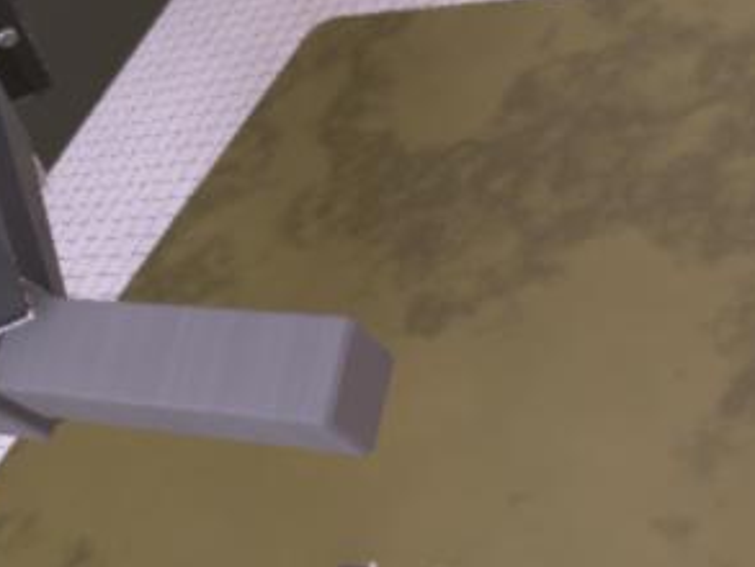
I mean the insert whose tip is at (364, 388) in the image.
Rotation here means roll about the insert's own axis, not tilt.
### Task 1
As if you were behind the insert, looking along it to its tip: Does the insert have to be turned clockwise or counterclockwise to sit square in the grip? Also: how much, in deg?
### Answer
Counterclockwise, 14.8°

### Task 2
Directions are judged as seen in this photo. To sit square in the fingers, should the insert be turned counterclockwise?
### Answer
No
